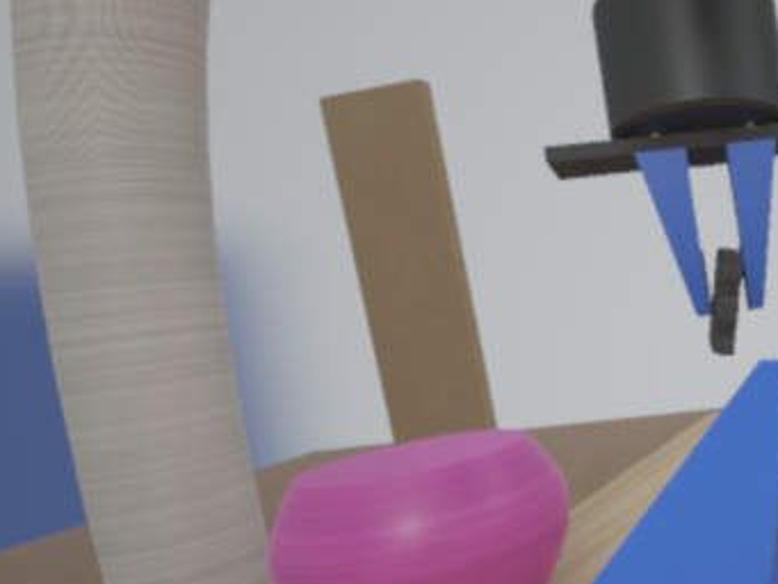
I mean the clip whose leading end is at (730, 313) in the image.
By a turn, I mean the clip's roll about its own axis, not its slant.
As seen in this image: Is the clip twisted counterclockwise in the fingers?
No
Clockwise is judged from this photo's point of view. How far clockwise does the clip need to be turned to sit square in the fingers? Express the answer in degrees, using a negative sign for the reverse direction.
-14
